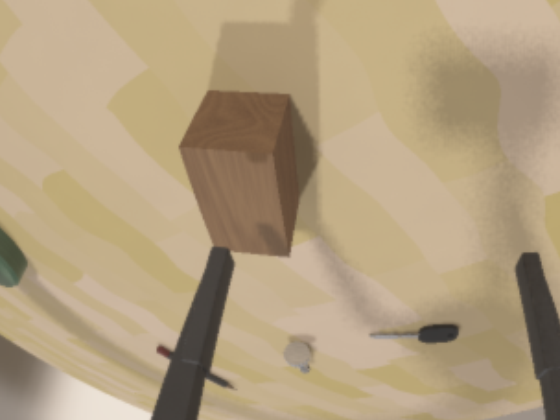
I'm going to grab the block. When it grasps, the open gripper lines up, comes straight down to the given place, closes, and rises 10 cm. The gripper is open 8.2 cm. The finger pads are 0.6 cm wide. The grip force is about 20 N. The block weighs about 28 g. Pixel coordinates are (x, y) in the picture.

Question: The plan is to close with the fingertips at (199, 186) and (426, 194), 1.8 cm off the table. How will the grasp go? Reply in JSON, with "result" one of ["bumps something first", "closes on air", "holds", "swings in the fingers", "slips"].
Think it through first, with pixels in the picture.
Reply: Way in: clear.
The fingers overlap it by 1.1 cm from their tips.
Width at the pads: 2.9 cm
Once gripped, the pads press on it head-on.
Weight: about 28 g
Center of mass: (248, 177), 0.3 cm horizontally from the middle of where it's gripped
The pads can hold that.
Answer: {"result": "holds"}
